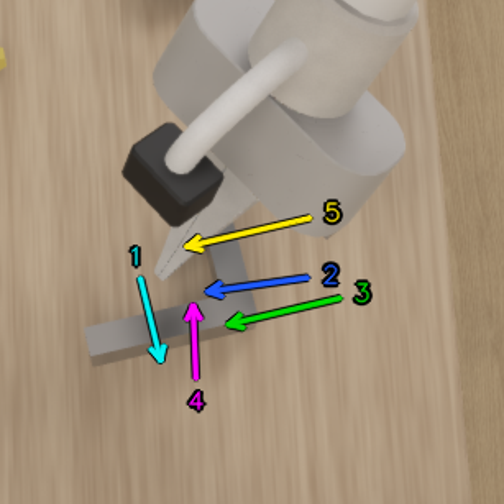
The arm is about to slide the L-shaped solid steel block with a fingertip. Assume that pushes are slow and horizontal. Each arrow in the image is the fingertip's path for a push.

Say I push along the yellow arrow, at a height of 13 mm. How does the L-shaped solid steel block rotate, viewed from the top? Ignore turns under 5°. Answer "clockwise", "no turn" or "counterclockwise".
counterclockwise
